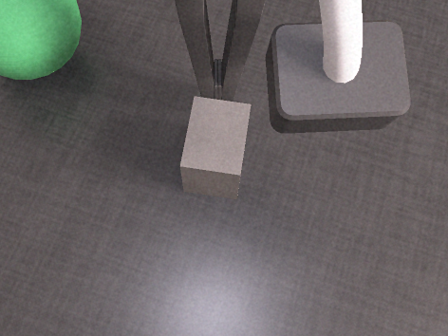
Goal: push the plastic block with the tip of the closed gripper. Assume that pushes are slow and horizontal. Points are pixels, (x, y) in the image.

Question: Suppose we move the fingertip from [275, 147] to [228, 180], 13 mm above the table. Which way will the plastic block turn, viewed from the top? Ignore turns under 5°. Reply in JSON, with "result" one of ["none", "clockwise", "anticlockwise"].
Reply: {"result": "clockwise"}
